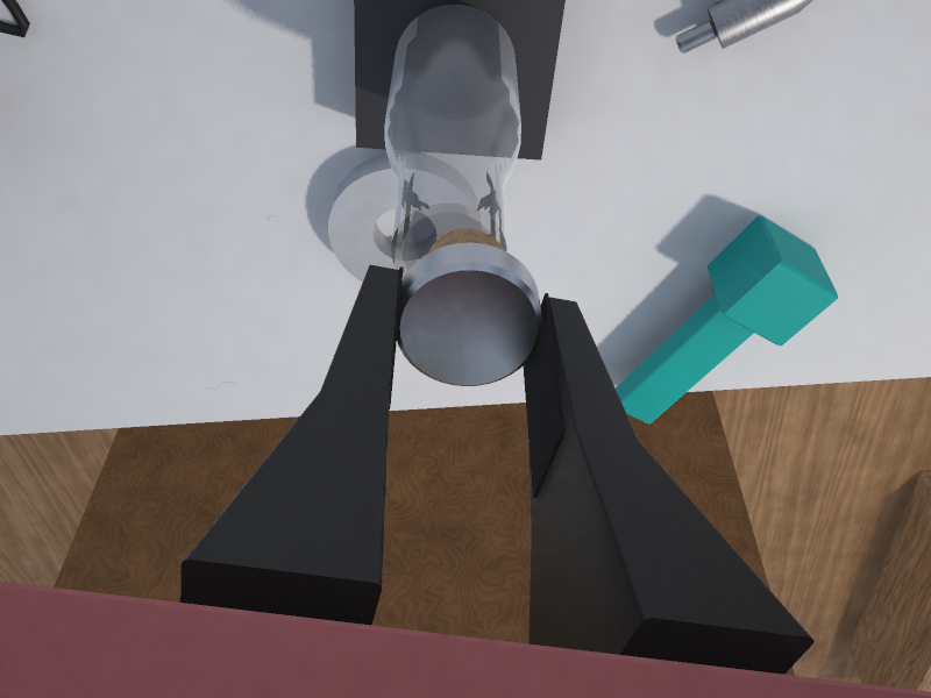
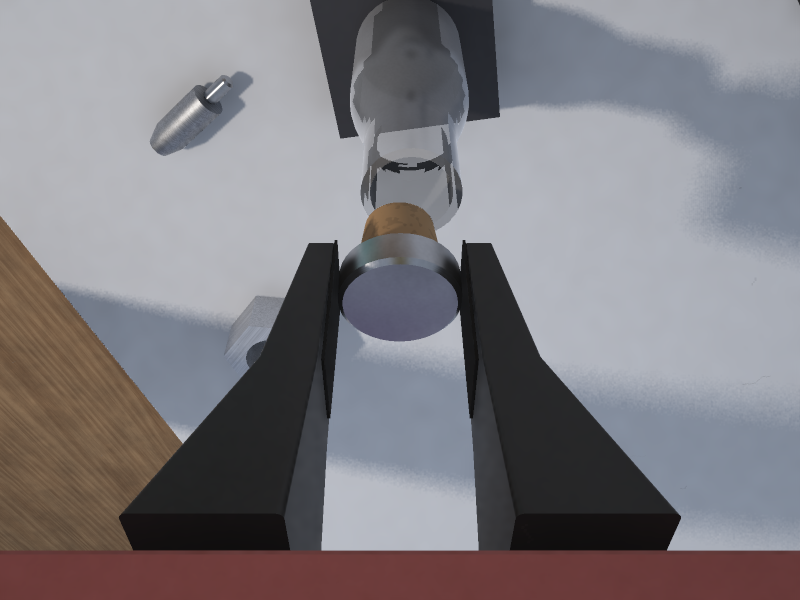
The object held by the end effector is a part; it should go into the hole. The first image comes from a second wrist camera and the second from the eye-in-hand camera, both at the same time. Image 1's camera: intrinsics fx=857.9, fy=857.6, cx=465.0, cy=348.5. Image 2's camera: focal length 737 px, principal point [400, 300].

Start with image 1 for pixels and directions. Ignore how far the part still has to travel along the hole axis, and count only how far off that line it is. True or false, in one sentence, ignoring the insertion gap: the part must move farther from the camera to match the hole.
True, it must move farther from the camera.
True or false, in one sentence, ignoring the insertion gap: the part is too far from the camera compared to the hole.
False, it is not too far from the camera.
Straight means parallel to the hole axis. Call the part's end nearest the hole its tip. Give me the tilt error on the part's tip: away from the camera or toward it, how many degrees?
Away from the camera, 8°
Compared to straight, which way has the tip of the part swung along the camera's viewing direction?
Away from the camera
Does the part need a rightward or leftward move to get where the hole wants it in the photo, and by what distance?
Leftward, 3.5 mm
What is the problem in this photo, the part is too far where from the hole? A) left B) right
B
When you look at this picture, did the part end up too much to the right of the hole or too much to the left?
right
